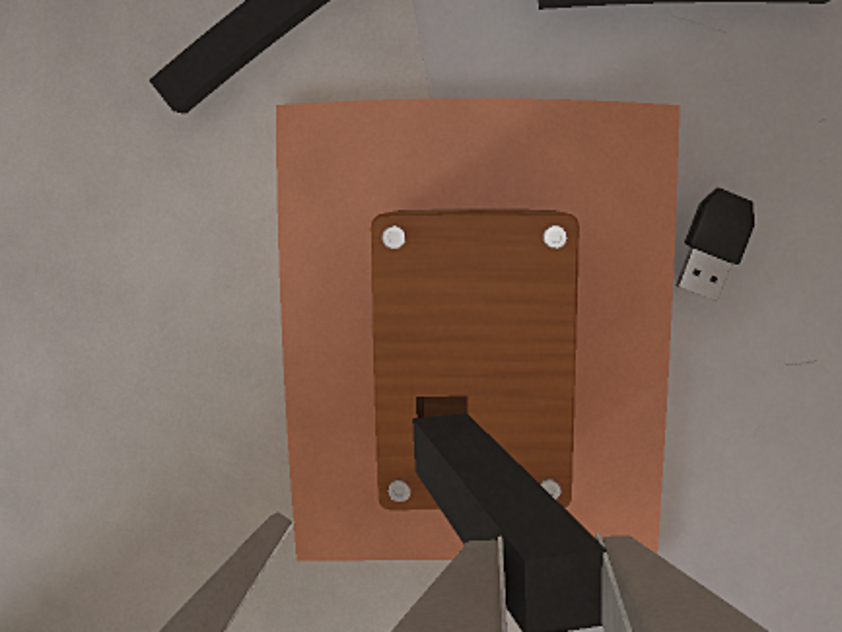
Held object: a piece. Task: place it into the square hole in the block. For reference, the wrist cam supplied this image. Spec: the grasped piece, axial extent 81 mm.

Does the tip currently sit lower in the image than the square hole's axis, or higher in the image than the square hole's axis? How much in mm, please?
0.4 mm higher

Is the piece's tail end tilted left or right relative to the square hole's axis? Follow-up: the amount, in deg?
15 deg right

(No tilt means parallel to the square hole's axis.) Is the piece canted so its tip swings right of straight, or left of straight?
Left

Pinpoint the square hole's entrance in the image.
[442, 421]

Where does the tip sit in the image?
[441, 442]

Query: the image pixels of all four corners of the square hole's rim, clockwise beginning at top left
[416, 396], [467, 396], [468, 445], [417, 446]

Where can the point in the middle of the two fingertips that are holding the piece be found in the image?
[549, 568]

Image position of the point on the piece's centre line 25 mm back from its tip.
[469, 476]

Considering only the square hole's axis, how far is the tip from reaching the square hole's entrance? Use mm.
Hard to tell from nearly end-on: probably 2 to 26 mm. A look from the side would help.

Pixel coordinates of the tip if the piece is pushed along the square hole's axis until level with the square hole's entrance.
[444, 419]

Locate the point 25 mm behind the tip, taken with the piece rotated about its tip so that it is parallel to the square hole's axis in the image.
[435, 475]

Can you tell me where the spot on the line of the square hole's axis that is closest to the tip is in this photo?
[438, 444]
